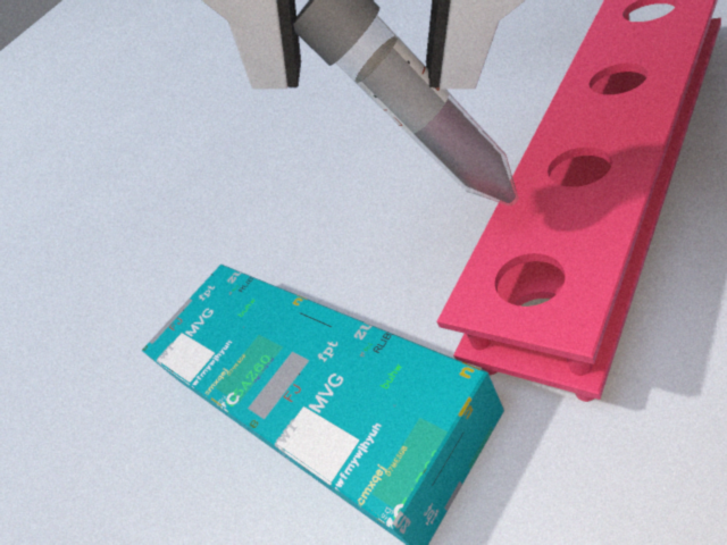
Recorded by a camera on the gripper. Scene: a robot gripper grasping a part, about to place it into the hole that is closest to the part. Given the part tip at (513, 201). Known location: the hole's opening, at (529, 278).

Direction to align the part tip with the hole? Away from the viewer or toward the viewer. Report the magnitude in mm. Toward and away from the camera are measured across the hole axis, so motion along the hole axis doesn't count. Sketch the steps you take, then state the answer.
Lower end at (513, 201), hole at (529, 278)
Gap along the axis ≈ 12.6 mm
Pushed straight in, it lands at (522, 237)
Its miss has a component of 41.5 px away from the viewer
Scale that way ≈ 3.05 px/mm
Offset = 41.5 / 3.05 = 13.6 mm
So: 13.6 mm toward

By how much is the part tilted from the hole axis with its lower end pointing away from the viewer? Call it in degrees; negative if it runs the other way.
-7

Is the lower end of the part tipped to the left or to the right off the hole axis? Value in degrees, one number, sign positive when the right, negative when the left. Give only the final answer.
24
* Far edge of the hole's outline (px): (522, 254)
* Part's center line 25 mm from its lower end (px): (443, 129)
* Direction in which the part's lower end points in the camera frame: [0.71, 0.56, 0.41]
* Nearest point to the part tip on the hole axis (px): (519, 242)
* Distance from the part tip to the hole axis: 13.6 mm
